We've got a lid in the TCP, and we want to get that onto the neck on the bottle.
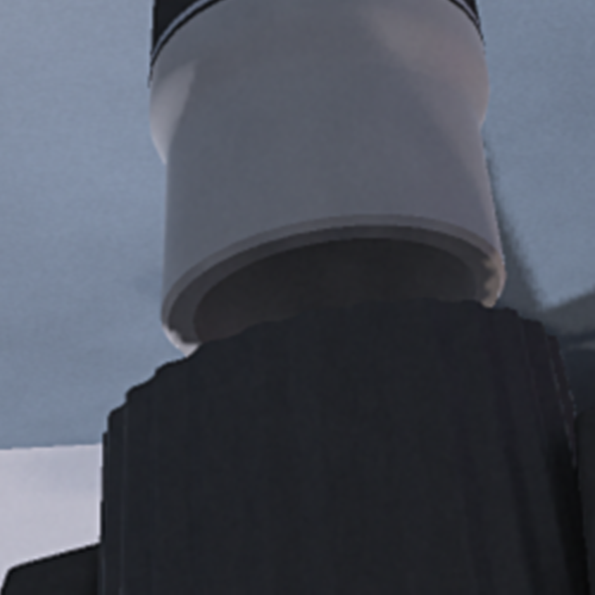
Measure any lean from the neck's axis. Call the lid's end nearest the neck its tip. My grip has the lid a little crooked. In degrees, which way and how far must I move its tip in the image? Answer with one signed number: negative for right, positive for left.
-2°

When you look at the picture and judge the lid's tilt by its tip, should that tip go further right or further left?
The tip should go further right.
